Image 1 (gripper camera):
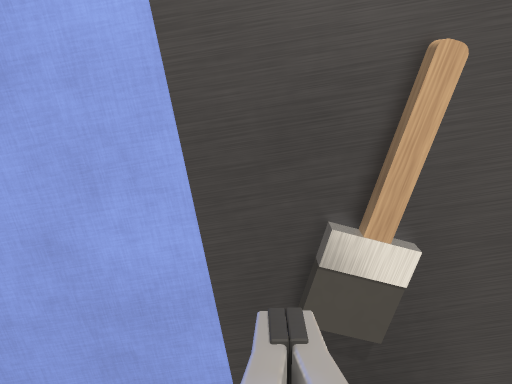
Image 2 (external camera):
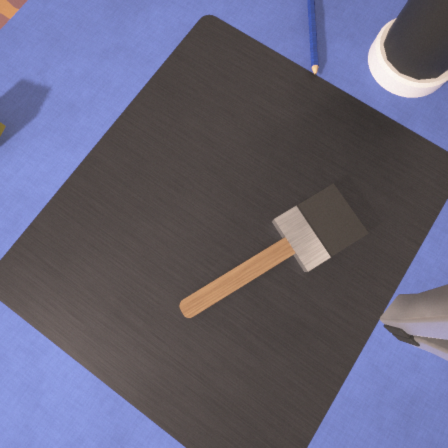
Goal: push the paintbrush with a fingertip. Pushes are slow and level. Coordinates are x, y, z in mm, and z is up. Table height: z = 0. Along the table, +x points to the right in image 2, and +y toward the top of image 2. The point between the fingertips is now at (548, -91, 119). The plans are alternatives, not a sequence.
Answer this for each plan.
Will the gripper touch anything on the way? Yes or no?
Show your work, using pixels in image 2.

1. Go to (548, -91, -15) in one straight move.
Path of the gripper's tip: (402, 318) to (324, 302)
Height above the table: 119 mm to -15 mm
After 120 mm, a finger hits the table at (322, 311).
Answer: Yes

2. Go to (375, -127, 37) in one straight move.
Path of the gripper's tip: (402, 318) to (136, 351)
Height above the table: 119 mm to 37 mm
Nothing is in the way.
Answer: No

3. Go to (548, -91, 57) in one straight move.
Path of the gripper's tip: (402, 318) to (355, 308)
Height above the table: 119 mm to 57 mm
Nothing is in the way.
Answer: No

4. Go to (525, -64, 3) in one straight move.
Path of the gripper's tip: (402, 318) to (305, 274)
Height above the table: 119 mm to 3 mm
After 113 mm, a finger hits the paintbrush at (312, 263).
Answer: Yes

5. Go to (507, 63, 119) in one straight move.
Path of the gripper's tip: (402, 318) to (313, 76)
Height above the table: 119 mm to 119 mm
Nothing is in the way.
Answer: No
